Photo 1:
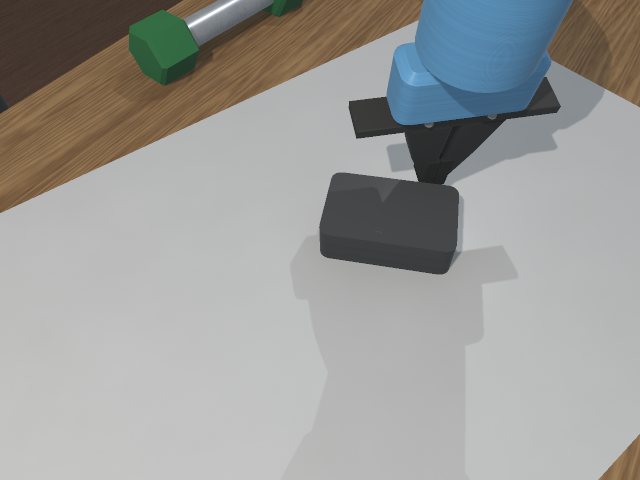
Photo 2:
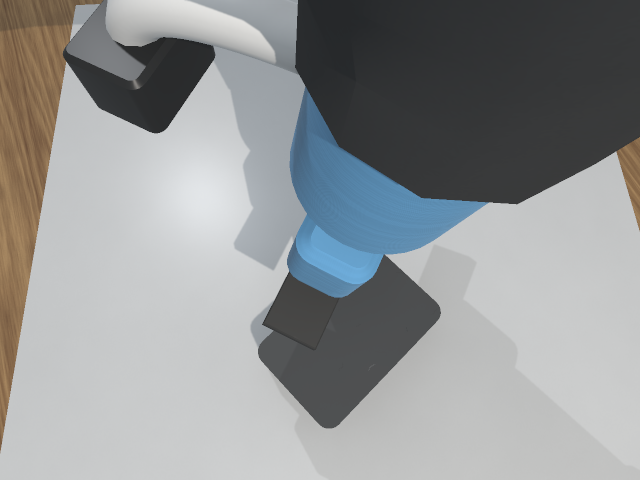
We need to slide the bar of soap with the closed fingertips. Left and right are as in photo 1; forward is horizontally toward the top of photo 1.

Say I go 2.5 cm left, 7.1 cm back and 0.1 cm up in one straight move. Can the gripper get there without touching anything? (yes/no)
no
